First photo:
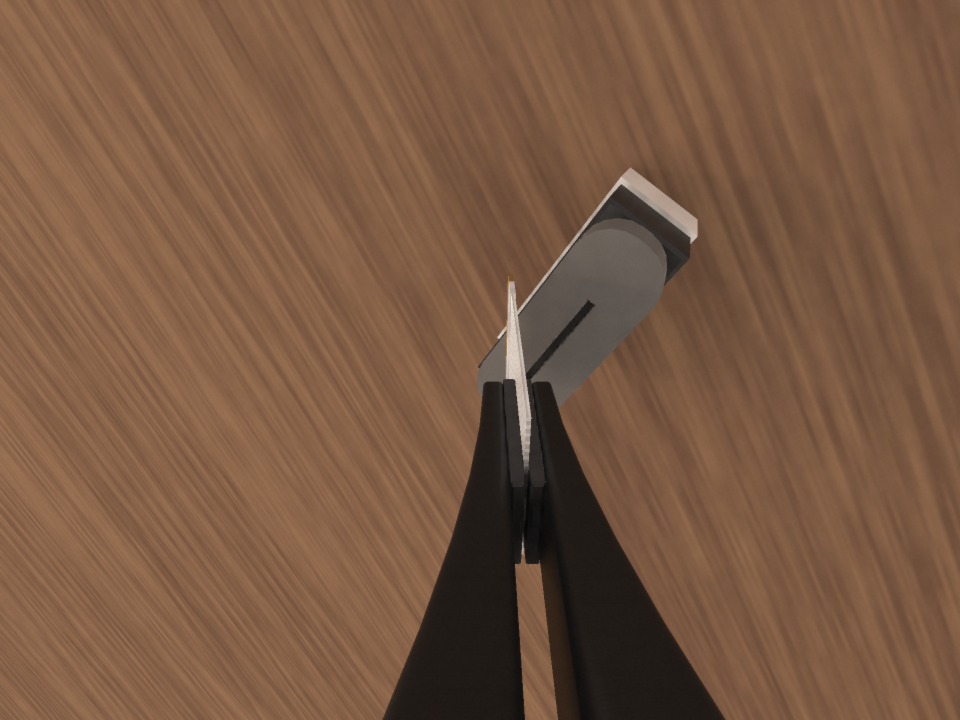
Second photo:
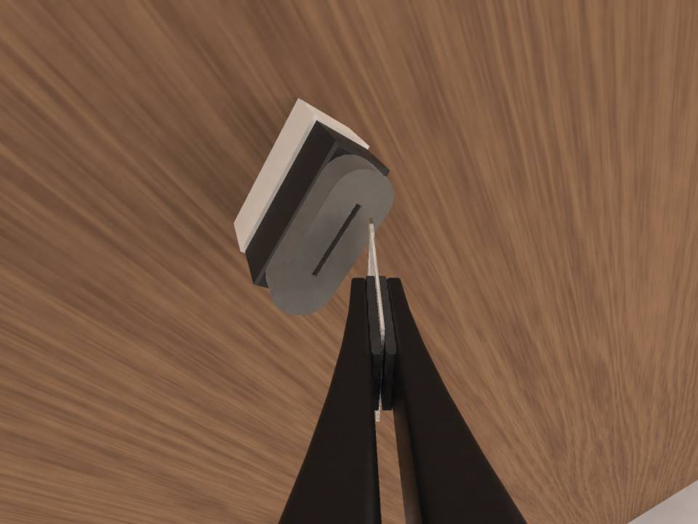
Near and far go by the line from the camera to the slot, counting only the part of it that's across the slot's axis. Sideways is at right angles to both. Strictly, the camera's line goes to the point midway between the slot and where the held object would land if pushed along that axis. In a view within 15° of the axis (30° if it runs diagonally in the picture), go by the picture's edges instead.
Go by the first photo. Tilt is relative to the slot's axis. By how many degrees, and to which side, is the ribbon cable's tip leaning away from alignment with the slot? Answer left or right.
19.5 degrees, left
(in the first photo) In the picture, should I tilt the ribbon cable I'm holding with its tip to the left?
No
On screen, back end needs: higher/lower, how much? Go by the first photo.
Higher, 5.4°
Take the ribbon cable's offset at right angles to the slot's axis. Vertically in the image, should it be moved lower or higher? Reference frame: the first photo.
Lower
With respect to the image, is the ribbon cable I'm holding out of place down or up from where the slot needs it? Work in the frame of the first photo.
up
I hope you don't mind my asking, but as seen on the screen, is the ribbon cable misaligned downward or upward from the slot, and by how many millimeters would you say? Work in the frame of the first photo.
Upward, 5 mm
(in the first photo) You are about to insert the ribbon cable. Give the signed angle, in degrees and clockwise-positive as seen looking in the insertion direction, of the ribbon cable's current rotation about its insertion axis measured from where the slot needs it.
-32.6°
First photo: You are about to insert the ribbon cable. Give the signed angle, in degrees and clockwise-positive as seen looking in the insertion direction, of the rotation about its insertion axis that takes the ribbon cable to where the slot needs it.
+32.6°
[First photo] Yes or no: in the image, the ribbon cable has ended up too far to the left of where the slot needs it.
Yes
